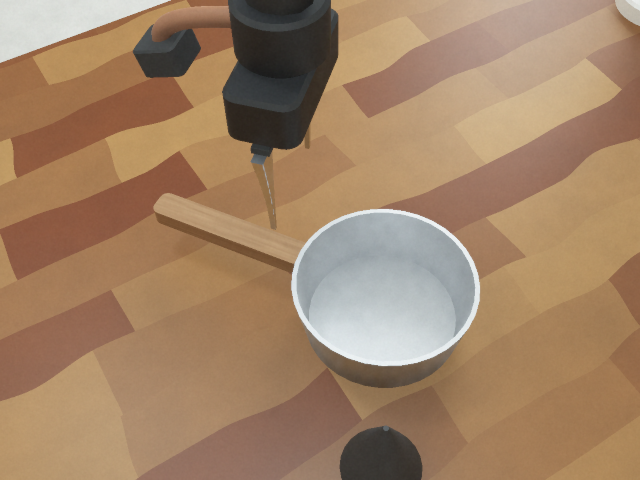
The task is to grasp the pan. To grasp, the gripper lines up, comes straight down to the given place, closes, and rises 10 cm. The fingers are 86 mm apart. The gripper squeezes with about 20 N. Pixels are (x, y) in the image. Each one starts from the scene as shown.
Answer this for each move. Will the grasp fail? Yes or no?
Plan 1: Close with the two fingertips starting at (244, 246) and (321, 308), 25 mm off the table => Yes
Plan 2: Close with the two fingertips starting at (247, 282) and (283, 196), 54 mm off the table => Yes
